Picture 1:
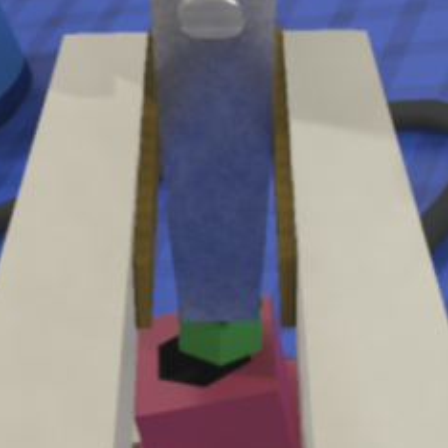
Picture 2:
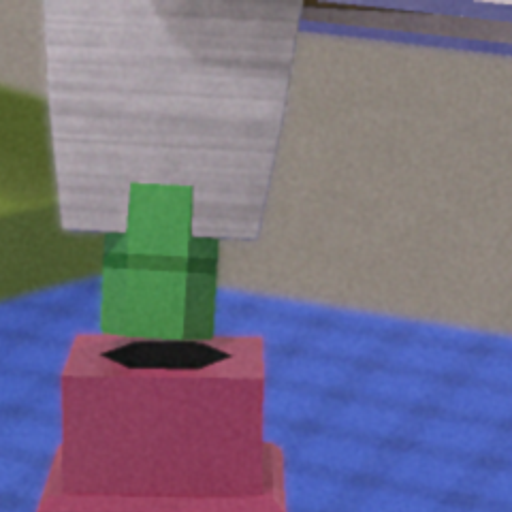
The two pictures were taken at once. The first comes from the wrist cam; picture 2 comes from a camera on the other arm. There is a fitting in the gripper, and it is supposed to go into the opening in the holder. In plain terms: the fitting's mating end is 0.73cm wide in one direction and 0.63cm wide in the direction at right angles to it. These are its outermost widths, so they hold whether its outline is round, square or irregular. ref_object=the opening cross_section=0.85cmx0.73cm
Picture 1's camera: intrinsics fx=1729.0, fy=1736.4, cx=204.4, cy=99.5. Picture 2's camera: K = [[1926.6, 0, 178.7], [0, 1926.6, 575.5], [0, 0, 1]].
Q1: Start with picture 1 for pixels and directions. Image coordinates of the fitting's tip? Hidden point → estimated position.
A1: (220, 336)
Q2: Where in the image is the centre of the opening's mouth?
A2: (204, 353)
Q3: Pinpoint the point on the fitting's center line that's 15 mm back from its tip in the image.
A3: (217, 175)
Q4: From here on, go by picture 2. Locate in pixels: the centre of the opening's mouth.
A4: (166, 355)
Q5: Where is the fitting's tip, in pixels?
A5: (156, 336)
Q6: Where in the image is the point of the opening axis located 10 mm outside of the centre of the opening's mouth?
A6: (166, 194)
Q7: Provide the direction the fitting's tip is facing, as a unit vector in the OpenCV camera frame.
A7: [-0.06, 0.99, 0.16]
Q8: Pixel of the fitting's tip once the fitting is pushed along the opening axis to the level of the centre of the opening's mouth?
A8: (156, 349)
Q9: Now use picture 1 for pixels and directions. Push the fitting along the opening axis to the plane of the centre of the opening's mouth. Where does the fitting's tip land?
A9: (222, 344)
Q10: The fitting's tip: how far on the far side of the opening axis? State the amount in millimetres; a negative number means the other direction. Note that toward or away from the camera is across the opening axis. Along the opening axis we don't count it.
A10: 0.4
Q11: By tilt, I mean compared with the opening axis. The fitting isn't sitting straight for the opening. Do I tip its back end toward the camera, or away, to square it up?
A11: Away
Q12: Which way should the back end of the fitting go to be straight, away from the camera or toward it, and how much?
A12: Away from the camera, 4.2 degrees.
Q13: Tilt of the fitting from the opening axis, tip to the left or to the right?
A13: left
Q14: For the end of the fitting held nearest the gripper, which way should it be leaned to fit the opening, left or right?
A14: left
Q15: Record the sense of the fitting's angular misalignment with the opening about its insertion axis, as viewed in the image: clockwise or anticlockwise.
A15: clockwise
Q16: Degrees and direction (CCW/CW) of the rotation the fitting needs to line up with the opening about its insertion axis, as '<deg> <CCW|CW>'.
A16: 1.8 CCW
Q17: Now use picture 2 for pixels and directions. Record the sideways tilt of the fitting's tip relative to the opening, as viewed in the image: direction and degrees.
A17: Left, 3.0°
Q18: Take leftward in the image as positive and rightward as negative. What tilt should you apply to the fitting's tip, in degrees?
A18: -3.0°
